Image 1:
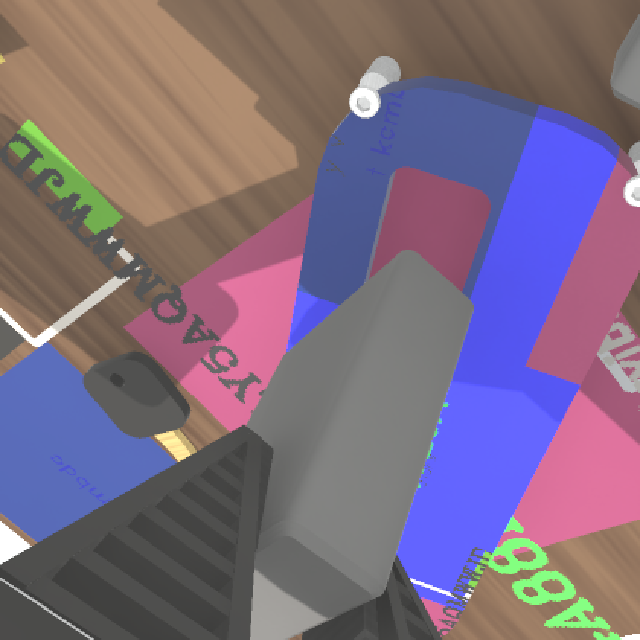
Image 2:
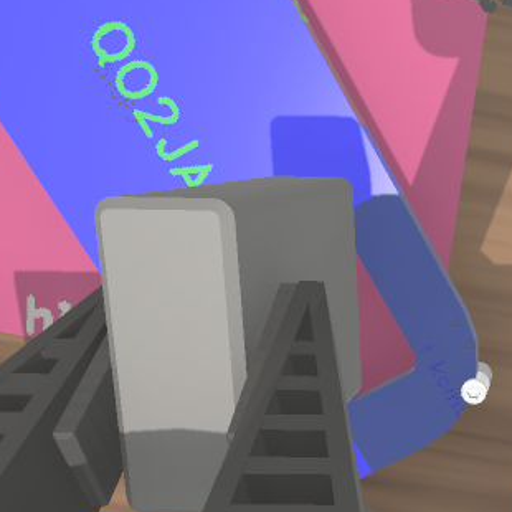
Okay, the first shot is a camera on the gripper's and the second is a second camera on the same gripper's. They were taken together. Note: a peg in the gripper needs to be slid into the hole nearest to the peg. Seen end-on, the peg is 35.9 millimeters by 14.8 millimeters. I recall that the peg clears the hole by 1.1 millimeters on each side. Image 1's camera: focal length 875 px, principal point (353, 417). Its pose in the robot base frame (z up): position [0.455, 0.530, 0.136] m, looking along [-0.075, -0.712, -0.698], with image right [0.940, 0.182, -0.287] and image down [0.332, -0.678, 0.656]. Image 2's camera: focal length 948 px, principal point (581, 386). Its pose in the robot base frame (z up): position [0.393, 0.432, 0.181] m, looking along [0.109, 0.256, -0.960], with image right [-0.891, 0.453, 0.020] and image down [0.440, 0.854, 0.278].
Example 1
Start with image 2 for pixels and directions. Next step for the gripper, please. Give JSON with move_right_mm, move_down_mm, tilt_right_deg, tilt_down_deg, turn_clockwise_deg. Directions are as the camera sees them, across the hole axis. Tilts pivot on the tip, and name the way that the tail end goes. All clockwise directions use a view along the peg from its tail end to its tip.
{"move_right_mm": -1.1, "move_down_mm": 4.4, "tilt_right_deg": 1, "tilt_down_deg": 1, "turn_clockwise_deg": -28}
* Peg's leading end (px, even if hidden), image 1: (373, 331)
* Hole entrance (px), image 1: (416, 274)
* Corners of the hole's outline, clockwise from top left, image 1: (393, 161), (495, 195), (435, 369), (350, 339)
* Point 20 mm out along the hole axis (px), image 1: (386, 343)
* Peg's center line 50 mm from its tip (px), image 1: (267, 575)
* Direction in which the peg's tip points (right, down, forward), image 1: [0.28, -0.68, 0.68]
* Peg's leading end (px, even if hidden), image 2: (314, 287)
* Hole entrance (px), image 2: (329, 297)
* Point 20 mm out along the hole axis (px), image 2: (300, 321)
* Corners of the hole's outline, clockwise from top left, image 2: (231, 224), (314, 180), (422, 367), (343, 407)
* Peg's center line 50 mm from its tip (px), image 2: (192, 355)
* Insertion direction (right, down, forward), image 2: [-0.02, -0.28, 0.96]
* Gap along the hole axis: 14.3 mm
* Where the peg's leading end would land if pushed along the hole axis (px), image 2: (334, 273)
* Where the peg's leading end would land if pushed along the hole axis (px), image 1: (395, 284)

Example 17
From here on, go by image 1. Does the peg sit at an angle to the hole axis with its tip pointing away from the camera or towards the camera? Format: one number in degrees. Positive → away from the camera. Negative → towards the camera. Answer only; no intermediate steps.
-2

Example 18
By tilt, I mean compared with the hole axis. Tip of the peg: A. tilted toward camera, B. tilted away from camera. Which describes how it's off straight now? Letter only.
A

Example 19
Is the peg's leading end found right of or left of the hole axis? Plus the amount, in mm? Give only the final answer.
Left, 2.6 mm

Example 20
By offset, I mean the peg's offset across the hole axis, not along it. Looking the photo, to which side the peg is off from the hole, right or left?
Left
